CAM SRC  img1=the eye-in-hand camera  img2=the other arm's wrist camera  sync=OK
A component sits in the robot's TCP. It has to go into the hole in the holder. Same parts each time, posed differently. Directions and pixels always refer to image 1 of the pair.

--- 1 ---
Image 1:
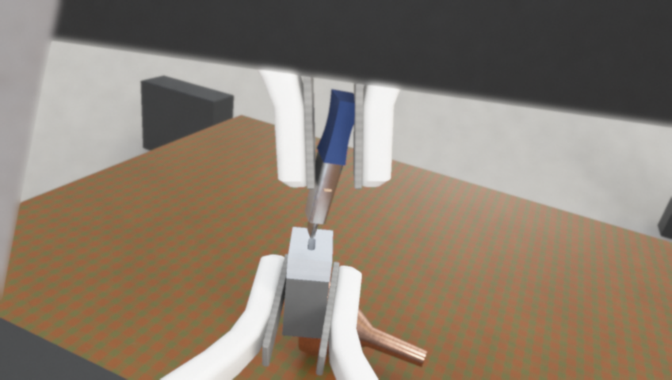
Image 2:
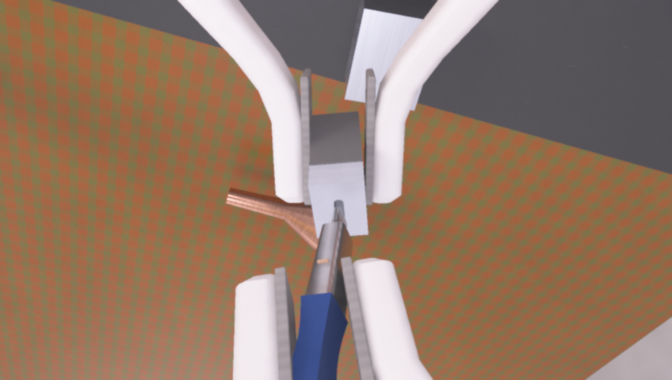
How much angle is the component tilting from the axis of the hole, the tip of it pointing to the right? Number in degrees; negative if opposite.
-8
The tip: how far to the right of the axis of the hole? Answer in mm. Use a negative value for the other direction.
-0.5
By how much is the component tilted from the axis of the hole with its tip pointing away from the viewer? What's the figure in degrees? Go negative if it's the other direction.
0
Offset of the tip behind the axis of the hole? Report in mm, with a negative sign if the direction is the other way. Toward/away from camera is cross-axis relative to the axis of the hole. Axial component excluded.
-4.0
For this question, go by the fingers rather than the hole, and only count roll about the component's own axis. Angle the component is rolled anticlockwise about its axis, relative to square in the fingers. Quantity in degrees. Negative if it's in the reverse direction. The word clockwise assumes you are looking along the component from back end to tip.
+14
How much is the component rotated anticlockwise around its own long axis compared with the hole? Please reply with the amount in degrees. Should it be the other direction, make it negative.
+14
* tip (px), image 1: (310, 233)

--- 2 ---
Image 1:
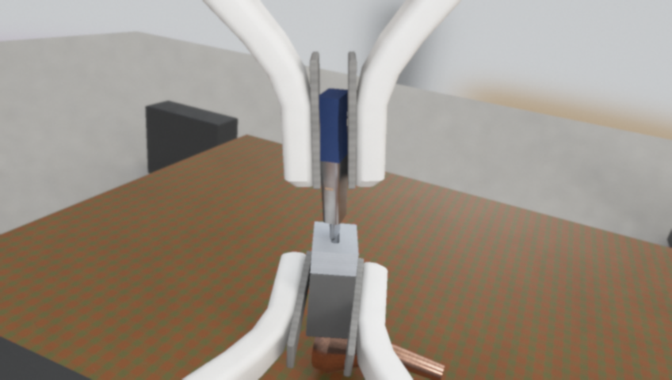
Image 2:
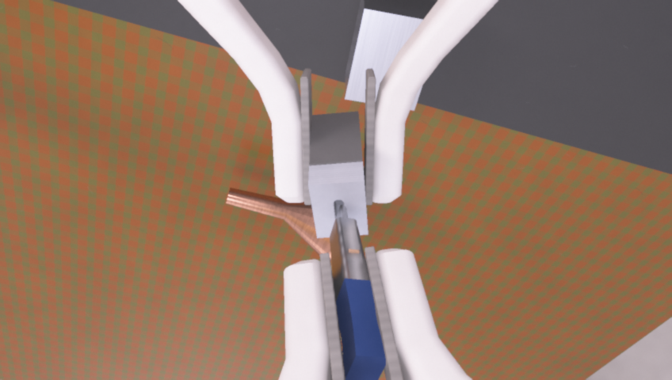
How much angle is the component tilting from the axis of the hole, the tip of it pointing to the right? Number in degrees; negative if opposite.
+5
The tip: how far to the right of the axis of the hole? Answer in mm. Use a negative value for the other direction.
-0.1
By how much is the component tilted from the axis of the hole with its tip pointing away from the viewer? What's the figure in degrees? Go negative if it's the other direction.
+3
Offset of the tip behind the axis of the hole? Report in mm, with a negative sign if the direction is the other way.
+0.2
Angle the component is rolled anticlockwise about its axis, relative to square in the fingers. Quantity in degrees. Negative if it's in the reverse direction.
-19
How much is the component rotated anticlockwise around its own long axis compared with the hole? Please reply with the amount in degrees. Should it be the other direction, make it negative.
-19
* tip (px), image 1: (335, 235)

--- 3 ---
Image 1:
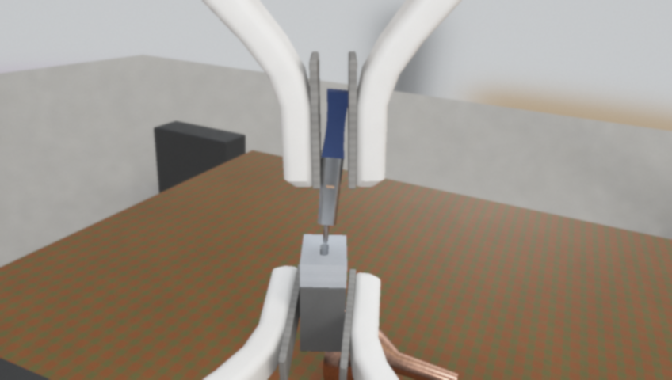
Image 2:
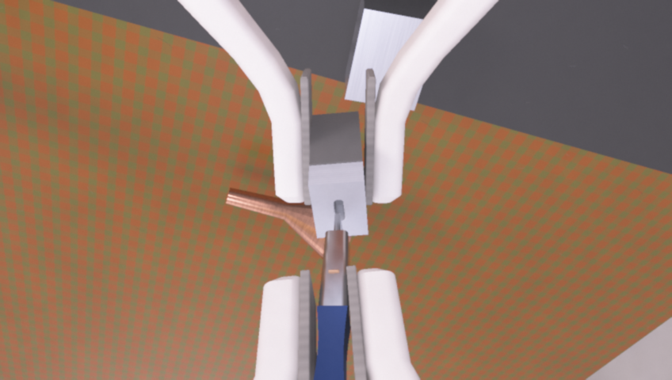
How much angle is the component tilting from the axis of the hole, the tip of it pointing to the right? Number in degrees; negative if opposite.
-4
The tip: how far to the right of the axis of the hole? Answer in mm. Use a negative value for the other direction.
+0.2
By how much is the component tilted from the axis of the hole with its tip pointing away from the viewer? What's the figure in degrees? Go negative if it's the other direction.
-6
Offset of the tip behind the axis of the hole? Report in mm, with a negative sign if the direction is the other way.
0.0
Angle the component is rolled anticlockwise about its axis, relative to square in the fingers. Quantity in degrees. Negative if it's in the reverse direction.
0
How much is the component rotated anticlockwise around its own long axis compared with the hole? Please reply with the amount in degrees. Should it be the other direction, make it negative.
0
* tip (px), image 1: (325, 239)

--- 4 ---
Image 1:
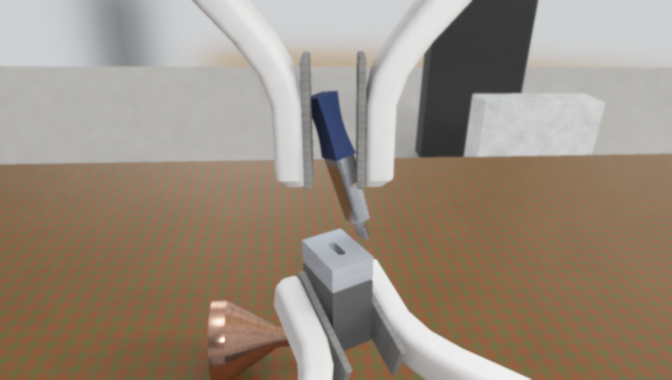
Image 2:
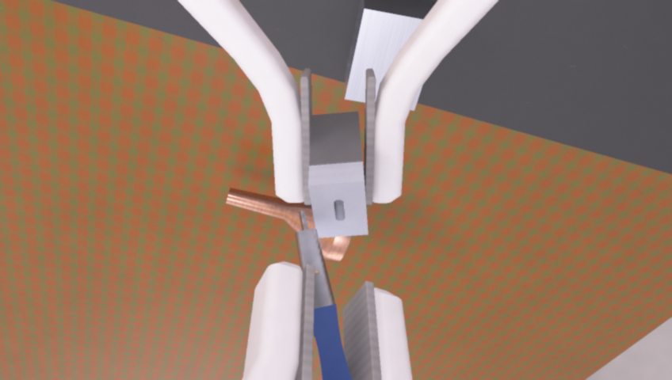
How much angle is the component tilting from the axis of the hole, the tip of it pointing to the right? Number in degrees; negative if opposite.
+16
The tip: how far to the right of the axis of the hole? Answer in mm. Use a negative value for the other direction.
+6.0
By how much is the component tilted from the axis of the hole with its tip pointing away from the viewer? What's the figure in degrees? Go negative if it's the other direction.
-7
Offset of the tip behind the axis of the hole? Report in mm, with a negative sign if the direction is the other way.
+3.8
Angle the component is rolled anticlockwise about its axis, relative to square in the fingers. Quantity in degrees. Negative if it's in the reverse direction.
+28
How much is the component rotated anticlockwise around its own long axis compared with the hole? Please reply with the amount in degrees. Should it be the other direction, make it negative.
-1
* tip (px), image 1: (363, 236)

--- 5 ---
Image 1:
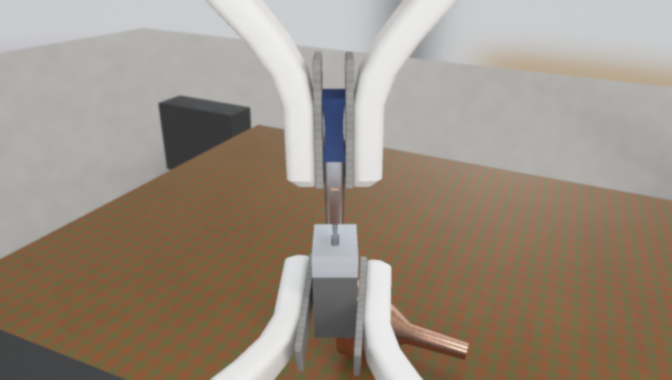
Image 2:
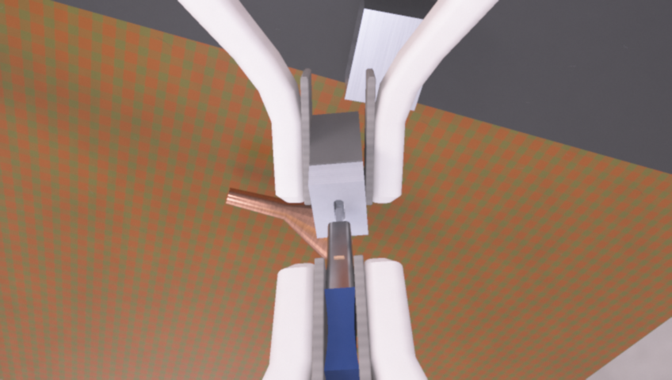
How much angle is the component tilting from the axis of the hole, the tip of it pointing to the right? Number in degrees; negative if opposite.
0
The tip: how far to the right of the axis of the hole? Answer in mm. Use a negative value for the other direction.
0.0
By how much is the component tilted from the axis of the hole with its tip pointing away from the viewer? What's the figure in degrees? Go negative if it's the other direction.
0
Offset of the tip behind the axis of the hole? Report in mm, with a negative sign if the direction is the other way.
0.0
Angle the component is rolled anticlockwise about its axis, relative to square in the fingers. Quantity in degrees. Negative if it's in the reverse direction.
0
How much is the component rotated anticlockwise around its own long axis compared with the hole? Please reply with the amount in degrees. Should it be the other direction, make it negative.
0
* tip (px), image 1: (335, 235)

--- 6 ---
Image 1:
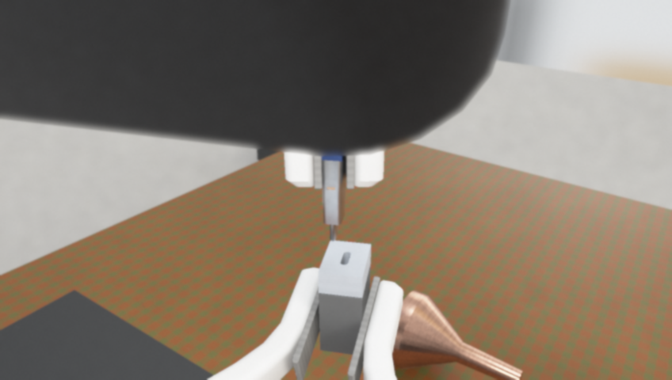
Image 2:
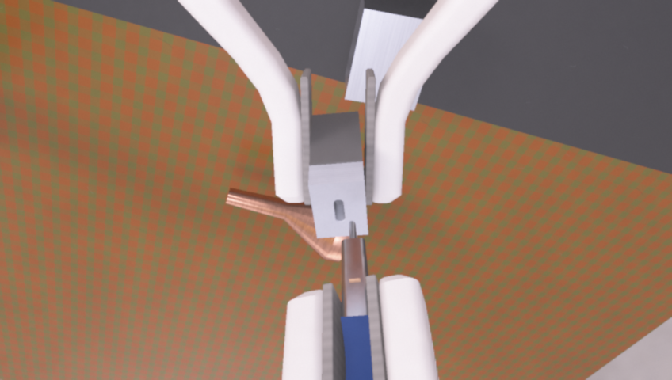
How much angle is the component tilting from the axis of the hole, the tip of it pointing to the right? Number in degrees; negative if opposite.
-1
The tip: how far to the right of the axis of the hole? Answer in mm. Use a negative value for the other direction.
-2.7
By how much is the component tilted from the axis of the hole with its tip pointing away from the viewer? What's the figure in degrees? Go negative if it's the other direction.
-3
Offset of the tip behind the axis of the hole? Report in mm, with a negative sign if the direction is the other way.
-1.0
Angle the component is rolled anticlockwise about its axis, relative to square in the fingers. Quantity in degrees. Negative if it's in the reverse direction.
-11
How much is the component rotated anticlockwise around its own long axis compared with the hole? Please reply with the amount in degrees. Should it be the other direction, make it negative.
0
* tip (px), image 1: (334, 237)
